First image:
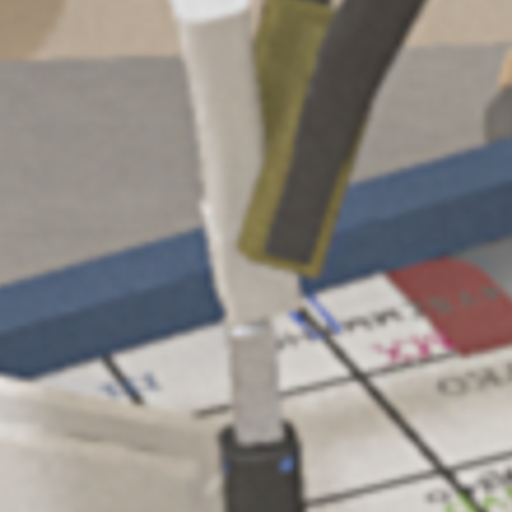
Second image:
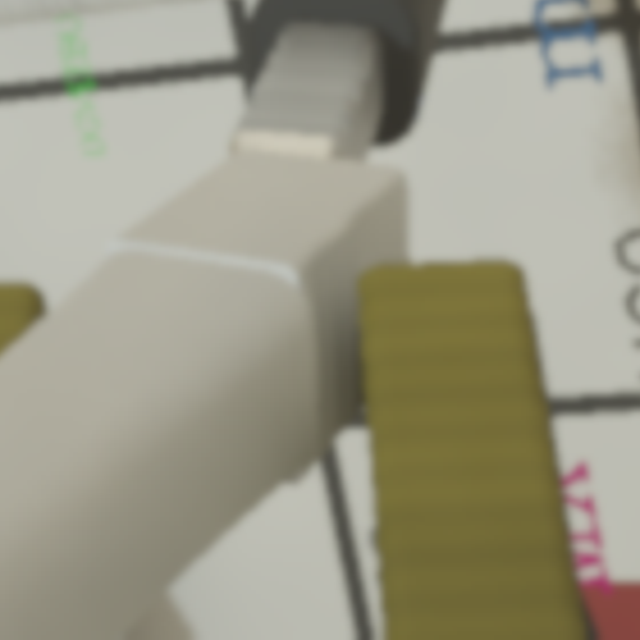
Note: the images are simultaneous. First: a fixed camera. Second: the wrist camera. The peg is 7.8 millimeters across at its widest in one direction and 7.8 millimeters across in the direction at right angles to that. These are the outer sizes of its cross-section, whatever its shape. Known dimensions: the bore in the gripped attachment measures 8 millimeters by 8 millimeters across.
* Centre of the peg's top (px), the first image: (249, 317)
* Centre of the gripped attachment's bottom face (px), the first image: (259, 297)
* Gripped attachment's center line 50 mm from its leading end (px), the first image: (219, 62)
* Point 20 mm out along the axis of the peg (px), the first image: (240, 209)
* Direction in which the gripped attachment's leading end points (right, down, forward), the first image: [0.13, 0.78, 0.61]
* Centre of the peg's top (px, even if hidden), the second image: (283, 197)
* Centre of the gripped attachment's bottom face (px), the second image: (323, 248)
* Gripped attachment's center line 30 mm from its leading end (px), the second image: (102, 451)
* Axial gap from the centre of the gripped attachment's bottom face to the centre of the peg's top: 2 mm
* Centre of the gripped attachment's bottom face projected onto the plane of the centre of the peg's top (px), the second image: (328, 234)
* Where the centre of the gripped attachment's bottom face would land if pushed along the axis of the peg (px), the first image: (260, 307)

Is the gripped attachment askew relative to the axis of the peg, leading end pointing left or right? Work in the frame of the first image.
Right

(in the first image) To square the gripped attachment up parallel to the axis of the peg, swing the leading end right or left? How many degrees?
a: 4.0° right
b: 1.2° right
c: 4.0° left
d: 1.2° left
c

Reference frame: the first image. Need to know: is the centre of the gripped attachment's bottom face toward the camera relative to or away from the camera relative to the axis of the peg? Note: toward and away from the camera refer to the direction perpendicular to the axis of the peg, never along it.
Away

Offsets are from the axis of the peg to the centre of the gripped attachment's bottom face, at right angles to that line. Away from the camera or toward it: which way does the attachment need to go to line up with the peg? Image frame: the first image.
toward

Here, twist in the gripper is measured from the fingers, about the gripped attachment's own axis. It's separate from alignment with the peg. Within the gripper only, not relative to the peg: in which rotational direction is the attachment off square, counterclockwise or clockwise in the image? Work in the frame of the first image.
Clockwise

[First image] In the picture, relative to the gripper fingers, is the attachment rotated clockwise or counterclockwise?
It's rotated clockwise.

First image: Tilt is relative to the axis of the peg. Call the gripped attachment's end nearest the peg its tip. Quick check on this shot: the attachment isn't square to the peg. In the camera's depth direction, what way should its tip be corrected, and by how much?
Toward the camera, 14.0°

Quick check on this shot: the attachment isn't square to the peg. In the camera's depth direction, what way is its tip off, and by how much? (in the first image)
Away from the camera, 14.0°

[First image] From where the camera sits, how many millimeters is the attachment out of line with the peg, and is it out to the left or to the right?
2 mm, to the right

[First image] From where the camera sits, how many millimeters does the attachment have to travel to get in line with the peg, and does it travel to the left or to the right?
2 mm, to the left

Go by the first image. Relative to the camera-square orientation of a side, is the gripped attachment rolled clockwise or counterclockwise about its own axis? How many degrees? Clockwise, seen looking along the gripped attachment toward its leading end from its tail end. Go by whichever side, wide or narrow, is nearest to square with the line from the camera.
Can't tell exactly from this view: probably between 0.0° and 31.0° counterclockwise. A closer look or another angle would help.

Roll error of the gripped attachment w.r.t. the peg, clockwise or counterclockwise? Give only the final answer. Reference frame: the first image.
Counterclockwise

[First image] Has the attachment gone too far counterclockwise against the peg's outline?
Yes

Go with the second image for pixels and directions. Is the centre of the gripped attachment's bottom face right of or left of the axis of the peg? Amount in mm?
Right, 4 mm

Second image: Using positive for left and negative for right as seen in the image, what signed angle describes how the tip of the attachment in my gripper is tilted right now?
-14.5°
